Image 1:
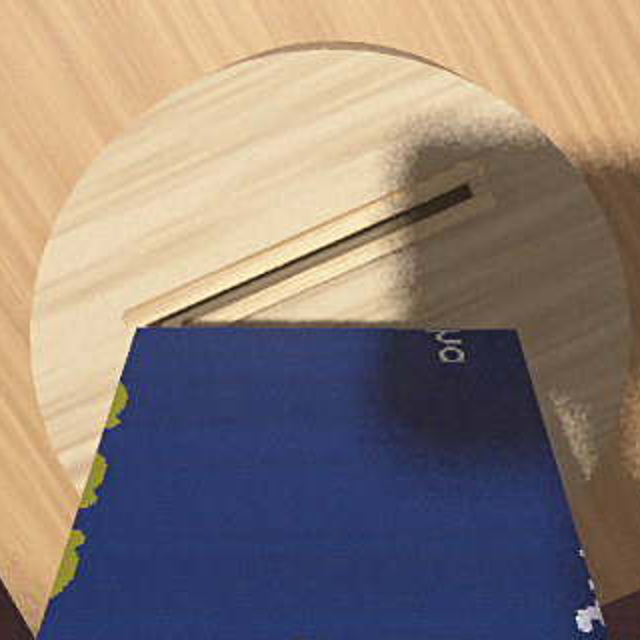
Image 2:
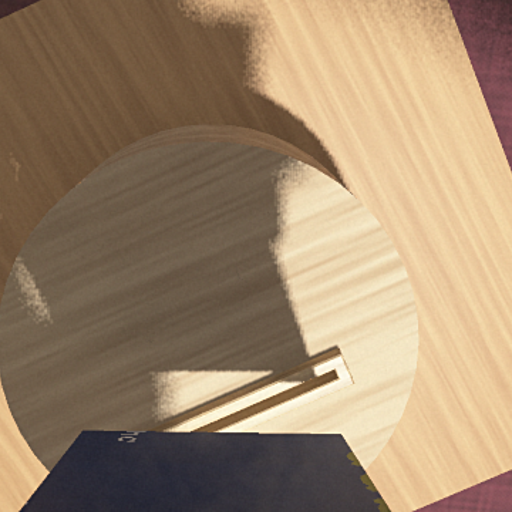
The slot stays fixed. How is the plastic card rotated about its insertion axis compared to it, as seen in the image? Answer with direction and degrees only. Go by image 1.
clockwise 26 degrees
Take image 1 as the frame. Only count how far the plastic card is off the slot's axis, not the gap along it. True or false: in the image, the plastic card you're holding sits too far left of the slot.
False
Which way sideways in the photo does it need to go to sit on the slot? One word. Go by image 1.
left
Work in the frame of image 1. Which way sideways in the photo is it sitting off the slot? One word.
right
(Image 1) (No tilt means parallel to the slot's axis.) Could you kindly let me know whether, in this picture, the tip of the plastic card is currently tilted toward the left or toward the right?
The tip is tilted toward the left.
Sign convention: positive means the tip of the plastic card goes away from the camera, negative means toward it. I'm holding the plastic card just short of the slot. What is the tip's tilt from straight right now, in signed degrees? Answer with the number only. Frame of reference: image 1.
-17
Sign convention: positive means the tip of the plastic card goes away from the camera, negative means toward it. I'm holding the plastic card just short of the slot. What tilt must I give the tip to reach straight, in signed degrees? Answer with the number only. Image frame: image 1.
17
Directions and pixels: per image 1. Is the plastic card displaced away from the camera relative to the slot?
Yes
